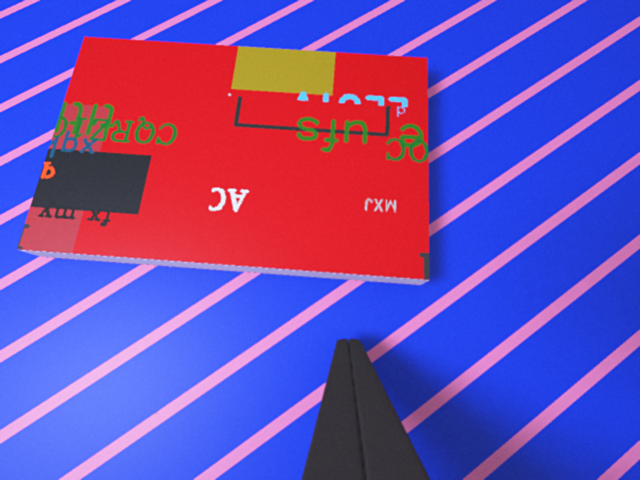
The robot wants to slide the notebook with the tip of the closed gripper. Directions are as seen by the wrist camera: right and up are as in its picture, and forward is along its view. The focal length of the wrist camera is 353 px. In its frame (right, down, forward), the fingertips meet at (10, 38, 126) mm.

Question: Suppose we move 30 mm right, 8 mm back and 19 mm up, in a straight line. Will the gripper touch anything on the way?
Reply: No

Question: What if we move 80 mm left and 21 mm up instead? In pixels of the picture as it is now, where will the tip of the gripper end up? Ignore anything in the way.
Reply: (124, 286)
